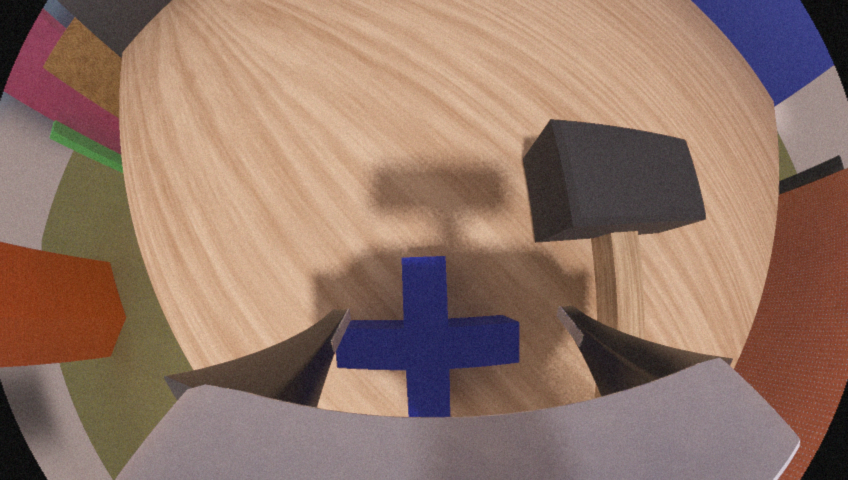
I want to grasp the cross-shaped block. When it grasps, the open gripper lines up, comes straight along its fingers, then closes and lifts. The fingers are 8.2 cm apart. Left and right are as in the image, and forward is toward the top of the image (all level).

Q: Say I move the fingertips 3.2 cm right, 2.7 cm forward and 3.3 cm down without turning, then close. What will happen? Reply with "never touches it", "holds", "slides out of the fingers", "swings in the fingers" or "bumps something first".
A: bumps something first
